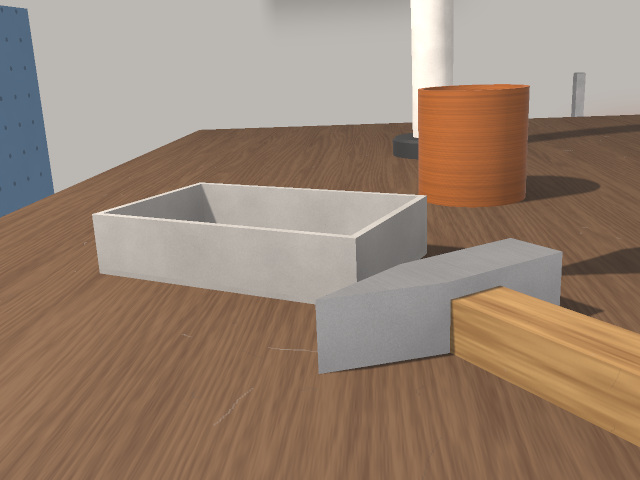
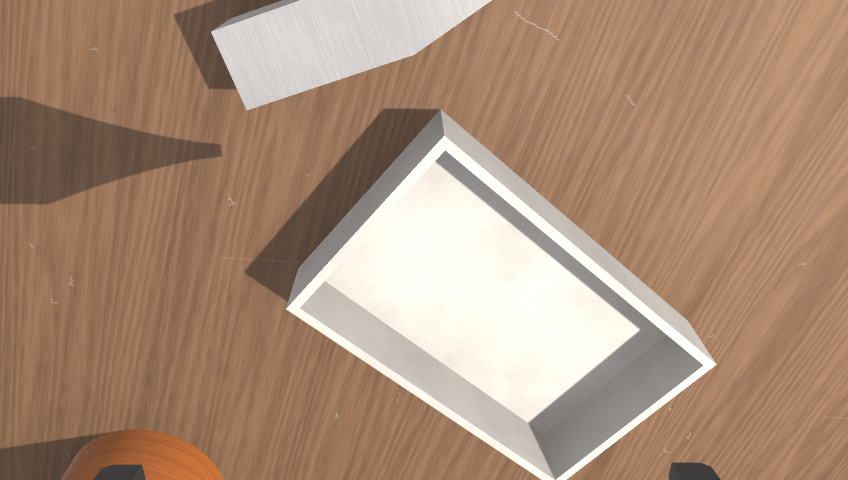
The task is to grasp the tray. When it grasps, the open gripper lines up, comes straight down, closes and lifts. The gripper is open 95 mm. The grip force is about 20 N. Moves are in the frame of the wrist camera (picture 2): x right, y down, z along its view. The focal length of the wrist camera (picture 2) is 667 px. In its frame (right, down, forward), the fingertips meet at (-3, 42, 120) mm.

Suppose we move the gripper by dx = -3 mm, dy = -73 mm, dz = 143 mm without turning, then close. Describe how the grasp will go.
It slips out as the fingers close.

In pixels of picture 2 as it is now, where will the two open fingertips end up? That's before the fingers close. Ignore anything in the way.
(290, 160) and (530, 161)

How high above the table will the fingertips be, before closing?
17 mm
